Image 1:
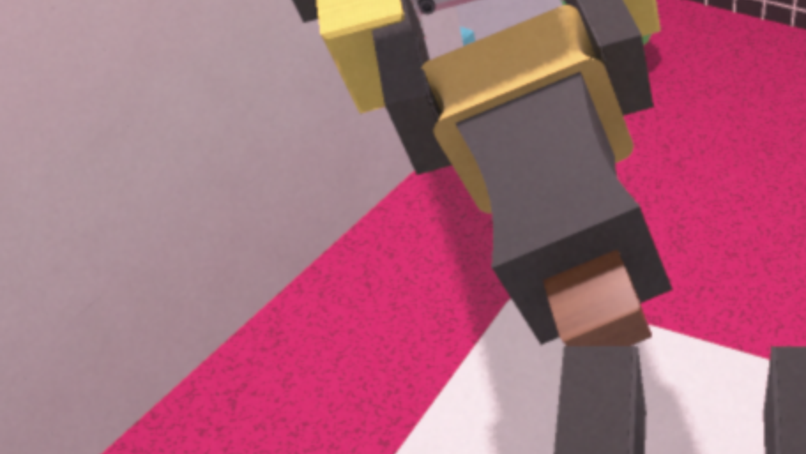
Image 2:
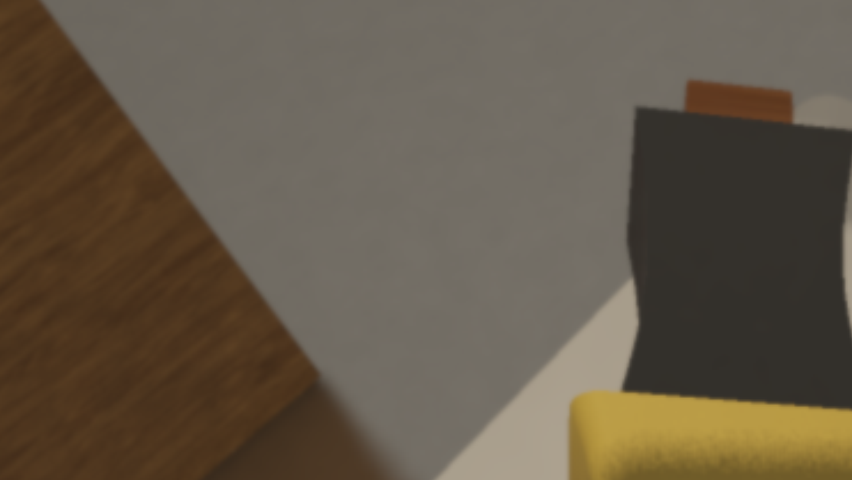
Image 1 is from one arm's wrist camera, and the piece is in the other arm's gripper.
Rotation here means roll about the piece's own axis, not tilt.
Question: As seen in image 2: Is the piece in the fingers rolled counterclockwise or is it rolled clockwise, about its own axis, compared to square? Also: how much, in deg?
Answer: clockwise, 8°
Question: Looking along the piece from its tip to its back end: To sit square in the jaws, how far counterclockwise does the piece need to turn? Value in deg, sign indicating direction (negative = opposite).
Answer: -8
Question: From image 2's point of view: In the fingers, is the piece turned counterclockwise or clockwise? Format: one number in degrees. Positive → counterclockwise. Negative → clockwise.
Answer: -8
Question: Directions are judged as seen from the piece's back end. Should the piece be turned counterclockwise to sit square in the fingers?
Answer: yes
